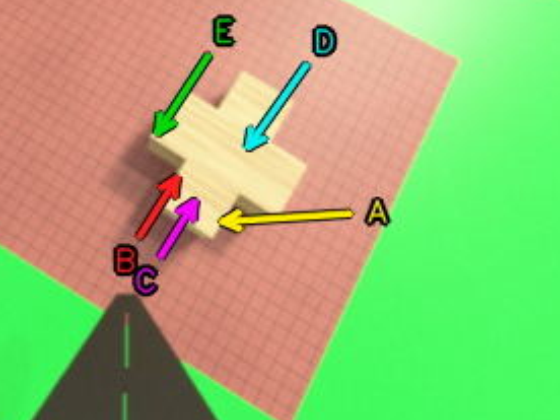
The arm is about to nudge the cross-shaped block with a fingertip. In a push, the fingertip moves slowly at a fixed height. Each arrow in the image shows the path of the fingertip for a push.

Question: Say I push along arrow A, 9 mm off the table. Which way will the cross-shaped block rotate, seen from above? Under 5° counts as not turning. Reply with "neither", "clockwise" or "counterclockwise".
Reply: clockwise

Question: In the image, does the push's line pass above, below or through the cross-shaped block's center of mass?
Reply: Below it

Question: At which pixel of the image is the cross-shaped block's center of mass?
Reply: (221, 156)

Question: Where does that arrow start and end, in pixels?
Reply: From (349, 213) to (222, 221)
